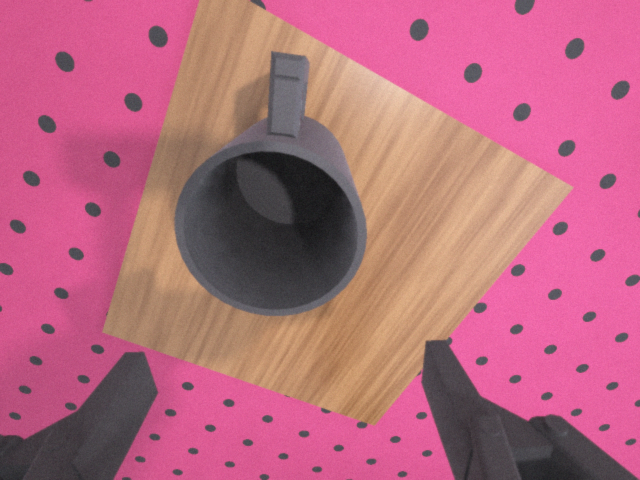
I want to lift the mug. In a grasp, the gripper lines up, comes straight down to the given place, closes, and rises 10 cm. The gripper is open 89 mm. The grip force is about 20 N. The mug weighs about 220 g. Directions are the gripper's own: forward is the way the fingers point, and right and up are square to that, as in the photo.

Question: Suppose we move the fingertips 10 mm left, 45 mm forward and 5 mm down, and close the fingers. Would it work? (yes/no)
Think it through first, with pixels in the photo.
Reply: Open fingertips: [176, 305] and [373, 297]
Their height above the table: 91 mm
Way in: clear.
The fingers overlap it by 8 mm from their tips.
They meet a corner or a slope.
That's too steep for friction to hold.
Answer: no

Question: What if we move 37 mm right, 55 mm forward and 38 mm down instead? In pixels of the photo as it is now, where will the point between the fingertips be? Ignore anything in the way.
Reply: [372, 338]

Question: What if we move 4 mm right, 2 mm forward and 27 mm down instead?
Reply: [304, 418]

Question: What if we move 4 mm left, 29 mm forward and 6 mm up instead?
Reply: [282, 299]

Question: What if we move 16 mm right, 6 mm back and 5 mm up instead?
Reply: [334, 369]

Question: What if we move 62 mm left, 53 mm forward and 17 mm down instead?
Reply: [172, 315]

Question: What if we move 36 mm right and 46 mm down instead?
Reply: [392, 453]

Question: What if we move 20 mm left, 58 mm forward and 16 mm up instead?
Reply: [250, 247]

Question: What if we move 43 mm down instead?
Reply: [296, 452]
